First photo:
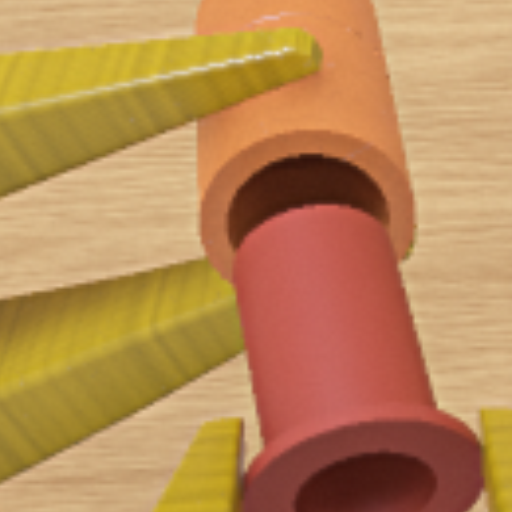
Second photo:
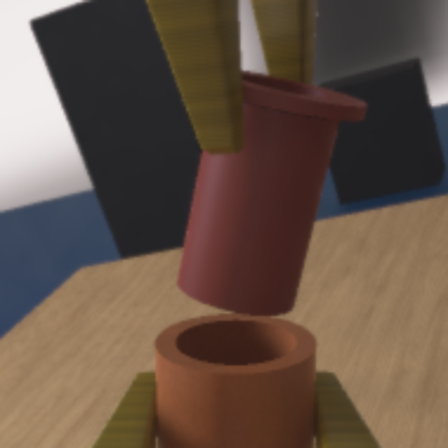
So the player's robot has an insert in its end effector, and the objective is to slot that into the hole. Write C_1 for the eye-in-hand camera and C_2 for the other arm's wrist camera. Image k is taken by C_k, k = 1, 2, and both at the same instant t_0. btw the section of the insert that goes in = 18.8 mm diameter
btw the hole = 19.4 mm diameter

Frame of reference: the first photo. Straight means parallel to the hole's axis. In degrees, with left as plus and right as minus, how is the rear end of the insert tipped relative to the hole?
-5°
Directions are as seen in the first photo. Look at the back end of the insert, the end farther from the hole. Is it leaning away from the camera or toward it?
Away
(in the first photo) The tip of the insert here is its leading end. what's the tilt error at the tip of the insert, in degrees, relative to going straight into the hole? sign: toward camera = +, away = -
+11°
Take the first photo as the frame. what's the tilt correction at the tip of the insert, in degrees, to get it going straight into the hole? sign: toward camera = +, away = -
-11°
